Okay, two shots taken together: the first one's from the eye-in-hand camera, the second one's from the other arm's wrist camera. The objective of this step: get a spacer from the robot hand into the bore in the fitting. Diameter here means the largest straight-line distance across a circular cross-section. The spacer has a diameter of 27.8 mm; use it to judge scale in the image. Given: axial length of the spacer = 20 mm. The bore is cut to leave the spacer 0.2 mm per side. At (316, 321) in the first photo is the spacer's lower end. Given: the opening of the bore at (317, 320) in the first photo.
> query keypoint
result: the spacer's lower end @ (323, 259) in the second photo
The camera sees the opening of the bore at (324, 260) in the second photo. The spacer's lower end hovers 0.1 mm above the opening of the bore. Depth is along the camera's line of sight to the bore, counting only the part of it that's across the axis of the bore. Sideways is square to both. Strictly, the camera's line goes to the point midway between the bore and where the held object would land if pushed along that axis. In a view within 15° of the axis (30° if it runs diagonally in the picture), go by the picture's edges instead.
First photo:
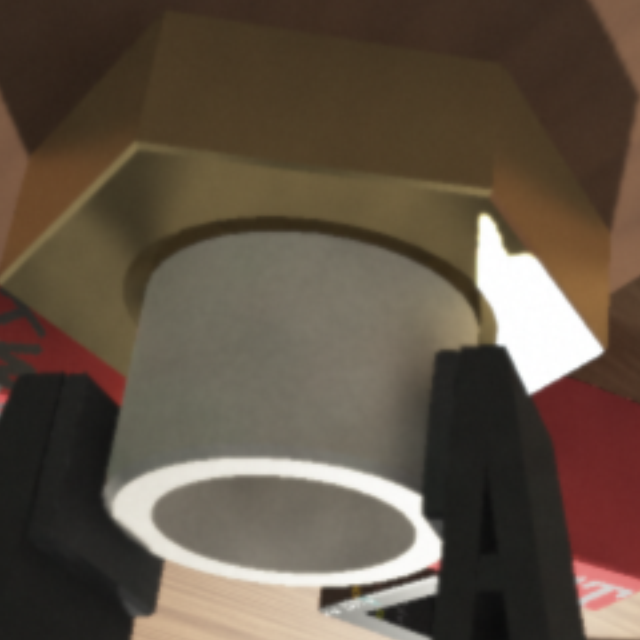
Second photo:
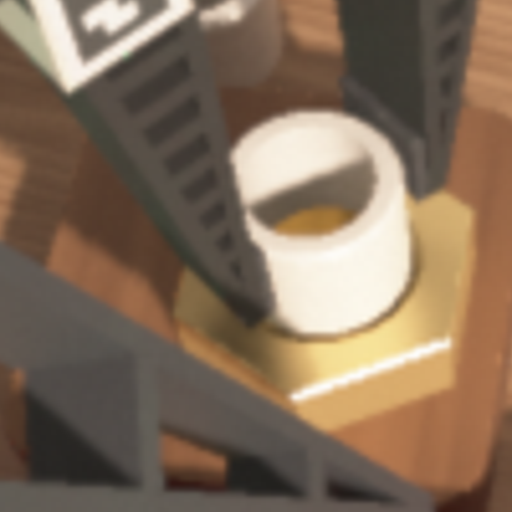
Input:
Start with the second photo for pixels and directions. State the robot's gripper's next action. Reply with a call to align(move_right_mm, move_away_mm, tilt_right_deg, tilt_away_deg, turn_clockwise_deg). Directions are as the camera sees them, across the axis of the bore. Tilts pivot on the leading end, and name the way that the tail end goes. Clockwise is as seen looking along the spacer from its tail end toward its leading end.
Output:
align(0.0, 0.0, 0, 0, 0)
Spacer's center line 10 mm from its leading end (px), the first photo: (302, 422)
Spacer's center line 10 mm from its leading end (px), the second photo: (316, 221)
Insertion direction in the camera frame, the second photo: [0.05, 0.42, 0.91]
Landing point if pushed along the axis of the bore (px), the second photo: (324, 260)
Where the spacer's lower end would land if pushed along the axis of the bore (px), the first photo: (317, 320)

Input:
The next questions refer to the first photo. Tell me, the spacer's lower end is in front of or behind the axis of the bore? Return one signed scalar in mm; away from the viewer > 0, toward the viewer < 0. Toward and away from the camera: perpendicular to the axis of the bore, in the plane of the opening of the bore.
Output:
0

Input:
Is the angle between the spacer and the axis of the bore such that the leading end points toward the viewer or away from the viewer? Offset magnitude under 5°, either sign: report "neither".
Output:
neither
